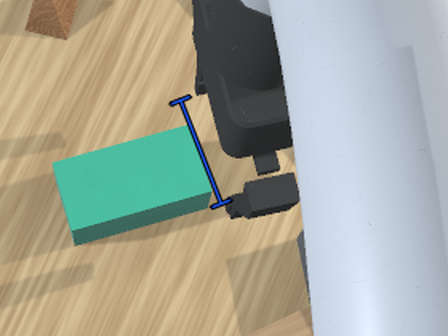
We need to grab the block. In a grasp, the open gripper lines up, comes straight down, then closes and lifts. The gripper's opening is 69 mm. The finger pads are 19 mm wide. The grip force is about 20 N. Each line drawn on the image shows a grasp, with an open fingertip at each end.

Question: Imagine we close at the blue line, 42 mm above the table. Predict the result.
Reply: The fingers miss it, and close on air.
